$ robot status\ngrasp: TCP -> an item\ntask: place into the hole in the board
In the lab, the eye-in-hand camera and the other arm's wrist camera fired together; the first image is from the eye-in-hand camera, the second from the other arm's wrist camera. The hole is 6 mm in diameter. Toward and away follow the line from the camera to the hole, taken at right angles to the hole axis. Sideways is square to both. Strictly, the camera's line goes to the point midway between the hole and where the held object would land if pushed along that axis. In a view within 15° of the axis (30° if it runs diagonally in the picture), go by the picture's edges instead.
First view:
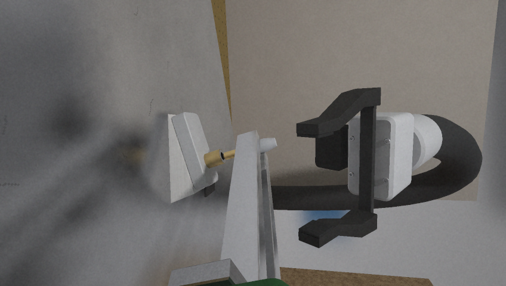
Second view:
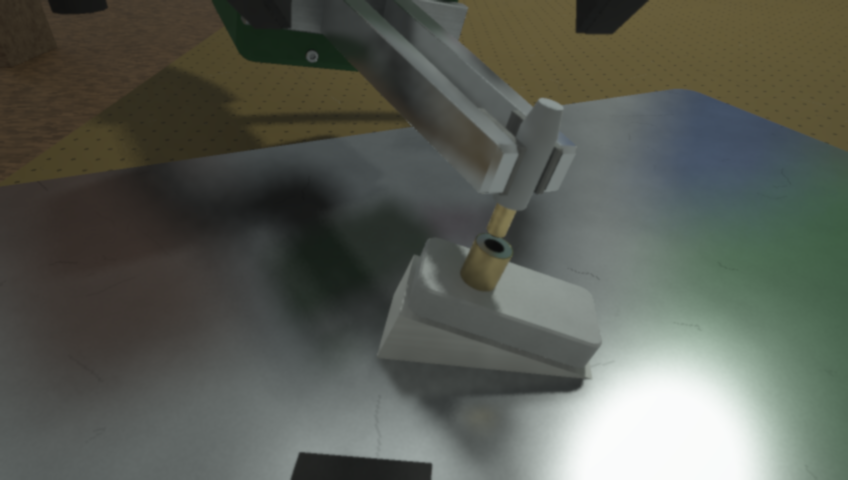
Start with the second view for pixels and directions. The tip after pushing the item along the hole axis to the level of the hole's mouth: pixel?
[492, 239]
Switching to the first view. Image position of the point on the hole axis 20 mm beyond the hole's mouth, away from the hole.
[248, 147]
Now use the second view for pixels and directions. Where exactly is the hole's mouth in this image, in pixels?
[494, 245]
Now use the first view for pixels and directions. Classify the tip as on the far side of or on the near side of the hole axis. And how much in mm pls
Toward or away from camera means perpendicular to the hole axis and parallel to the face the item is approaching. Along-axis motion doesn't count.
3 mm to the near side
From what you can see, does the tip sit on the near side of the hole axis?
yes
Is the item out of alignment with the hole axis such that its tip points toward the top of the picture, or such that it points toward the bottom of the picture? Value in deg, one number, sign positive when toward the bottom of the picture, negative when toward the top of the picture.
-2
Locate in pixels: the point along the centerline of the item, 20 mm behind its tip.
[250, 149]
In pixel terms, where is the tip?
[224, 156]
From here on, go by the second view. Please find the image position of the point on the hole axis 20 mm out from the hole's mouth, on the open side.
[524, 184]
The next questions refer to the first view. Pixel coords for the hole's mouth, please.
[222, 156]
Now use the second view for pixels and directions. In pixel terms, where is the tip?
[495, 233]
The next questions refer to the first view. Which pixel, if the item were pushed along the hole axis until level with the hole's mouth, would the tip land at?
[221, 157]
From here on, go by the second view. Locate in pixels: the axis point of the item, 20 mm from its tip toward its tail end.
[522, 170]
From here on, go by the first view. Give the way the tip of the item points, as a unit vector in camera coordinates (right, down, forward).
[-0.94, 0.27, 0.20]
